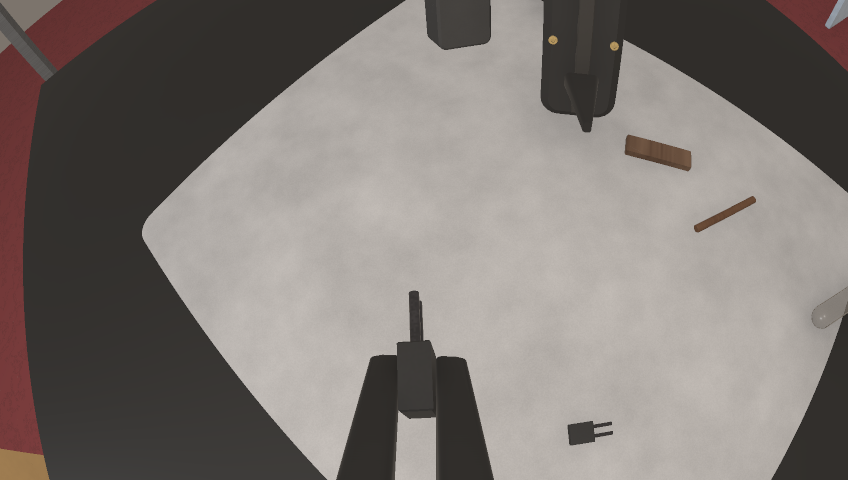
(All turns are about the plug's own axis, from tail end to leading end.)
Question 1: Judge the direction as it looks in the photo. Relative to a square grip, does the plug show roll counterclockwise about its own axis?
yes

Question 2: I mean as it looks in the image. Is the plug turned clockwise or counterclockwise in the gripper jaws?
counterclockwise

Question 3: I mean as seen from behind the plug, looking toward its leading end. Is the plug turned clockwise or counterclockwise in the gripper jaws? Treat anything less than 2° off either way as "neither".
counterclockwise
